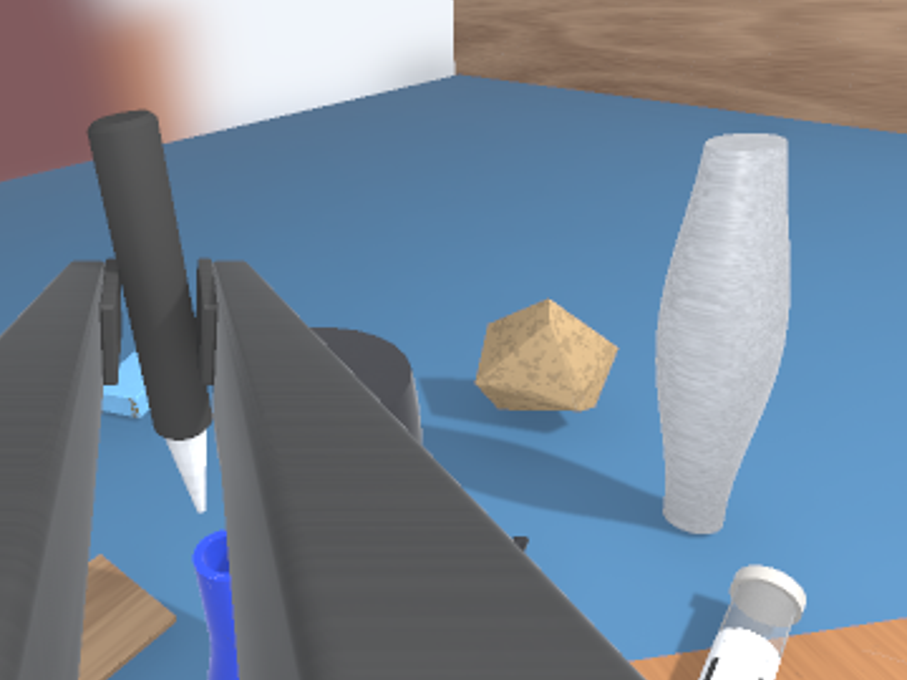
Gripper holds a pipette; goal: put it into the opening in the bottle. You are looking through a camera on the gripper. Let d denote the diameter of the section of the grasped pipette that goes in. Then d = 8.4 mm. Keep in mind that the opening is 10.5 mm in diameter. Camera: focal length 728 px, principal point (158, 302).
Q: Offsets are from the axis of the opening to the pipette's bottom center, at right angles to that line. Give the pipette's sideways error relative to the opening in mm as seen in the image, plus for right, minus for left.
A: -3 mm

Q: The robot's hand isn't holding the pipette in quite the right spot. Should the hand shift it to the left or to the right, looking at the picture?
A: It should shift it to the right.

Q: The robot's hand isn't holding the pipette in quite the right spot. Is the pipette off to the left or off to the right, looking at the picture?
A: It's off to the left.

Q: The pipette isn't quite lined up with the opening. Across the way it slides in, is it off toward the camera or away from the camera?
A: toward
